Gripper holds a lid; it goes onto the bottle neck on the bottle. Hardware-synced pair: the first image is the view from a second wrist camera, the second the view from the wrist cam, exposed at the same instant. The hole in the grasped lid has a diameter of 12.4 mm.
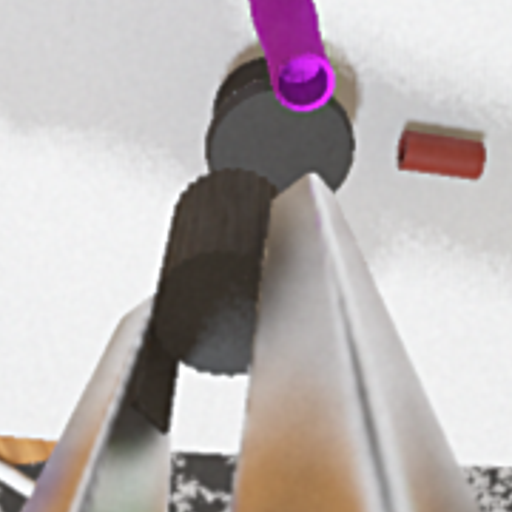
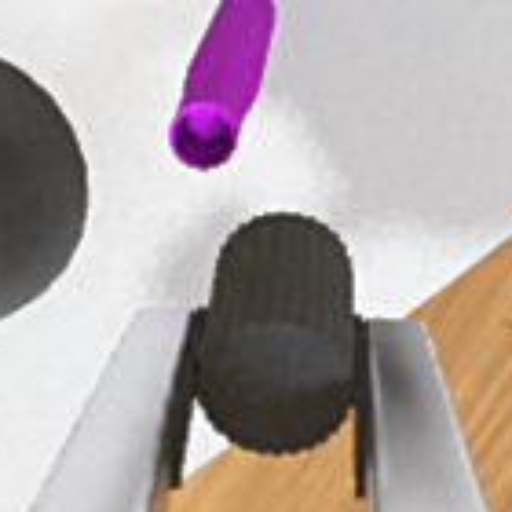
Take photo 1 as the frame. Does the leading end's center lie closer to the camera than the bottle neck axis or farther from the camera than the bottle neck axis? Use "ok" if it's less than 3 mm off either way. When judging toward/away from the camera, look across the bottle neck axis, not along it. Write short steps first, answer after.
Photo 1: leading end at (231, 224), bottle neck at (303, 82)
Photo 2: leading end at (284, 273), bottle neck at (202, 137)
Let g be the gap along the axis, d the offset away from photo 1's camera, and s the offset to the right in photo 1
s ≈ -15.4 mm
In photo 1 it looks 16.9 mm out along the axis: 0.38 g + 0.92 d + 0.1 s = 16.9
In photo 2 it looks 12.9 mm out along the axis: 0.27 g - 0.94 d - 0.22 s = 12.9
Solving: g = 43.1 mm, d = 2.3 mm
=> ok
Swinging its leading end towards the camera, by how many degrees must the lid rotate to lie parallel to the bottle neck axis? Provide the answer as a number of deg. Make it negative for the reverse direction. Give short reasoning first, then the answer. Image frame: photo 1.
Leading end at (231, 224)
20 mm back along its center line: (226, 287)
If it were straight, that would be at (238, 300)
The difference has a component of 14.7 px closer to the camera
At about 6.56 px/mm, that's 14.7 / 6.56 = 2.2 mm
Its rear end leans asin(2.2 / 20) = 6° that way, so its leading end points farther from the camera
=> 6
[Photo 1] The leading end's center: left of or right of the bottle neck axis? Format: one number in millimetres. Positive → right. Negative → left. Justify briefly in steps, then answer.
Leading end at (231, 224), bottle neck at (303, 82)
Gap along the axis ≈ 43.0 mm
Pushed straight on, it lands at (222, 108)
Its miss has a component of 84.9 px left
Scale that way ≈ 5.53 px/mm
Offset = 84.9 / 5.53 = 15.4 mm
=> -15.4
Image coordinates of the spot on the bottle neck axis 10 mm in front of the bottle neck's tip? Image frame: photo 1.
(309, 103)
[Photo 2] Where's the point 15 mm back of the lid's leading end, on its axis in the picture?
(279, 332)
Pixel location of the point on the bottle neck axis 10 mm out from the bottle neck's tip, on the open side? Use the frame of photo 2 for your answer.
(197, 153)
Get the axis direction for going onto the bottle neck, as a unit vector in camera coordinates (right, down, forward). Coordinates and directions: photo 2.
[-0.02, -0.32, 0.95]
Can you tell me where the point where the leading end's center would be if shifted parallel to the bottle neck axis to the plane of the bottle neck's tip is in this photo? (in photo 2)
(292, 177)
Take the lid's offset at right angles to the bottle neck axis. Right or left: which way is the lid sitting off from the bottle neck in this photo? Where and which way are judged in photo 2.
right
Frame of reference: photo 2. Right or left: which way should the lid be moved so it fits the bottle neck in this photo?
left
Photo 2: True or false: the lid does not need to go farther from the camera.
True
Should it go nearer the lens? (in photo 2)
Yes
